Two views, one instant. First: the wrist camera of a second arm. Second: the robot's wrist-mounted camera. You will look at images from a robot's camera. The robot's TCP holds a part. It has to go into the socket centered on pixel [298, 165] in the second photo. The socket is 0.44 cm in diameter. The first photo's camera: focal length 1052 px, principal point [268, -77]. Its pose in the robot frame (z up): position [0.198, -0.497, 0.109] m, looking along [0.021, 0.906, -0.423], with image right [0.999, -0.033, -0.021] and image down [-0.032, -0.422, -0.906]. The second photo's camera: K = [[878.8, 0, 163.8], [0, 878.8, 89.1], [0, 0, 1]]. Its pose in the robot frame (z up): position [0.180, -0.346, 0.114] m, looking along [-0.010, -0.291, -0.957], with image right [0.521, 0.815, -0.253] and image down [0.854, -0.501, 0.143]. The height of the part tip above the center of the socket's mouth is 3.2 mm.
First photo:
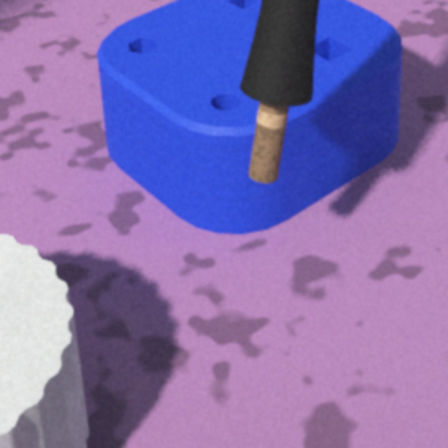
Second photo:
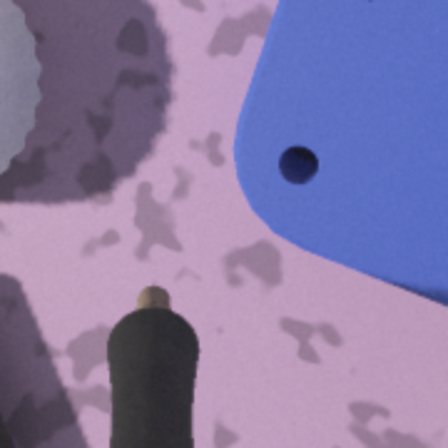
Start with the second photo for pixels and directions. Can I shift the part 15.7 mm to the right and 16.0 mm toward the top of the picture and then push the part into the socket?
Not yet. Tilt the part's tail end 15° to the left and 2° toward the top of the picture, pivoting on its tip. Then make that move, and slide it straight in.
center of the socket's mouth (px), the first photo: [225, 101]
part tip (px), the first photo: [263, 176]
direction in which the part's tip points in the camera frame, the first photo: [-0.14, 0.96, 0.23]
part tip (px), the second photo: [154, 300]
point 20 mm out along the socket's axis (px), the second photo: [274, 216]
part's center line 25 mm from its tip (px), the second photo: [152, 423]
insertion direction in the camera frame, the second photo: [0.25, -0.14, 0.96]
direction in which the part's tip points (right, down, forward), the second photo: [0.00, -0.19, 0.98]
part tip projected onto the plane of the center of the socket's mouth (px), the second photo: [161, 290]
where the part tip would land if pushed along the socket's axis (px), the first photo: [263, 196]
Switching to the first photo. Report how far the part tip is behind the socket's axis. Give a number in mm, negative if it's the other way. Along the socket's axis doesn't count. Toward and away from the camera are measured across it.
-21.9
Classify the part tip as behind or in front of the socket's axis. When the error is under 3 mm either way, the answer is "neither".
in front
